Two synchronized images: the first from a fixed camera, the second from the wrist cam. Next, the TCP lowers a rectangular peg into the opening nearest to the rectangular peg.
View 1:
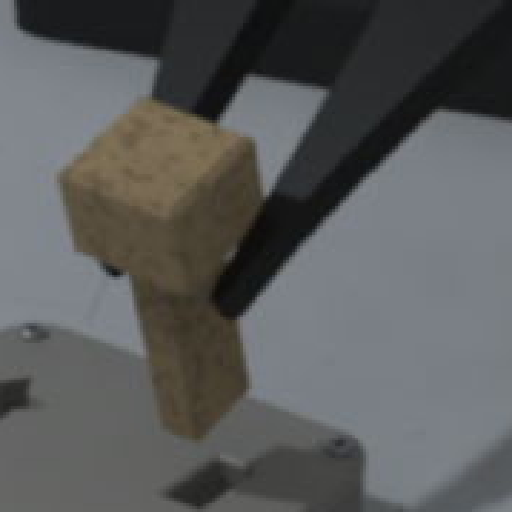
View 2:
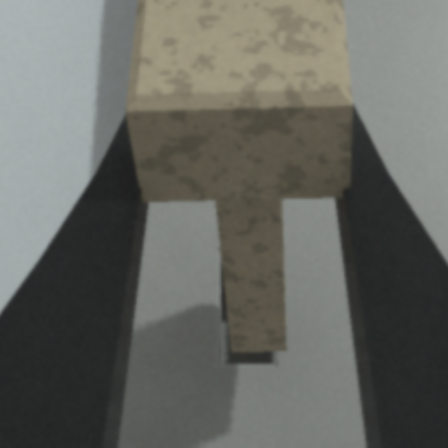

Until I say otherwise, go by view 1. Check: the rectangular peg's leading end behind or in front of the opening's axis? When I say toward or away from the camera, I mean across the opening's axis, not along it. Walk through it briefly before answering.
View 1: leading end at (207, 409), opening at (209, 480)
View 2: leading end at (259, 298), opening at (246, 305)
Let g be the gap along the axis, d the offset away from view 1's camera, and s the offset to the right in view 1
s ≈ -0.1 mm
In view 1 it looks 10.8 mm out along the axis: 0.86 g + 0.52 d = 10.8
In view 2 it looks 0.8 mm out along the axis: 0.23 g - 0.76 d - 0.6 s = 0.8
Solving: g = 11.1 mm, d = 2.4 mm
=> behind
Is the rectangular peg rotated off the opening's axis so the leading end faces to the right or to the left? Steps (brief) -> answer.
Leading end at (207, 409)
30 mm back along its center line: (176, 256)
If it were straight, that would be at (203, 225)
The difference has a component of 27.9 px to the left
At about 7.08 px/mm, that's 27.9 / 7.08 = 3.9 mm
Its tail end leans asin(3.9 / 30) = 7° that way, so its leading end points to the right
=> right
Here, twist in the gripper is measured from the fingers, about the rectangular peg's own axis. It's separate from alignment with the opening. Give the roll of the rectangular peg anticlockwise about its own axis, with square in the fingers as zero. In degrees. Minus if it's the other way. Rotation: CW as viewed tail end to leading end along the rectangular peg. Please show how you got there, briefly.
Across its leading end, its midline runs from (190, 401) to (224, 416)
Square in the fingers, that would run from (190, 402) to (224, 416)
So it's rolled about 0°
=> 0
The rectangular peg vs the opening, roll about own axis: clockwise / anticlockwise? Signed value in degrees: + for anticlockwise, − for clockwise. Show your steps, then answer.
Across its leading end, its midline runs from (190, 401) to (224, 416)
Matched to the opening, that would run from (190, 401) to (224, 416)
So it's rolled about 0°
=> 0
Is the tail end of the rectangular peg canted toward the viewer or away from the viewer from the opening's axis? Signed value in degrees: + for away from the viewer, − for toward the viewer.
-15
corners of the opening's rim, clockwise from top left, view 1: (162, 492), (219, 455), (254, 469), (199, 507)
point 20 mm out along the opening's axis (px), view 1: (207, 364)
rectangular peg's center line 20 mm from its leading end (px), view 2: (252, 202)
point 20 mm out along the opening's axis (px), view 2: (246, 263)
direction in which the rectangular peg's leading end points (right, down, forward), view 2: [0.05, 0.74, 0.67]
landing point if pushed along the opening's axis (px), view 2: (257, 320)
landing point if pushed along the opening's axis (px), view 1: (208, 472)
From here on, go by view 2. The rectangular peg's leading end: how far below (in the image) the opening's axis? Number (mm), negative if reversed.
1.8
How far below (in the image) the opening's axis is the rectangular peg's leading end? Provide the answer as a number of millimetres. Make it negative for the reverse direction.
1.8
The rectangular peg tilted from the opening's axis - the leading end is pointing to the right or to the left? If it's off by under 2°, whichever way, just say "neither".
right
